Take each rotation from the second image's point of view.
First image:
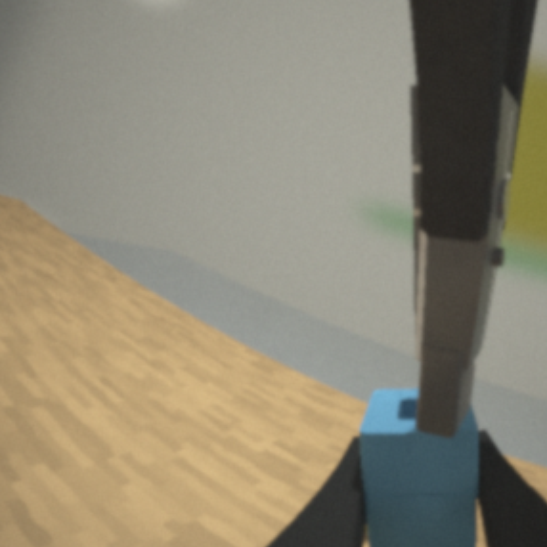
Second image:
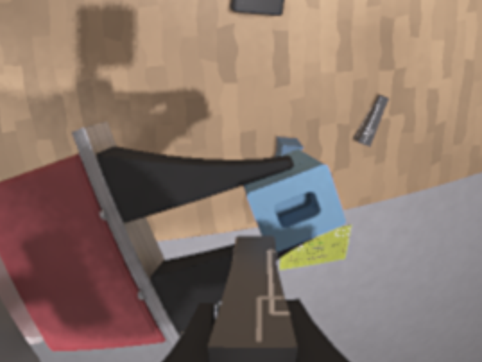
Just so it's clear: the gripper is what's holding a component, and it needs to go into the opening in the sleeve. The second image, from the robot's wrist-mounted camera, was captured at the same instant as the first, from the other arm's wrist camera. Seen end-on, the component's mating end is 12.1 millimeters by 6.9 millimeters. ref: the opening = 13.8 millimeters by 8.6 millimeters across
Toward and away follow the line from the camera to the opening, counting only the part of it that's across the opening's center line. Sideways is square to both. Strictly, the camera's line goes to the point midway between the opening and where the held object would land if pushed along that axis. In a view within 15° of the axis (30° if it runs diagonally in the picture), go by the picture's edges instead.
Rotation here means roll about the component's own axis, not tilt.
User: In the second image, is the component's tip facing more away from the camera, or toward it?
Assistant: away
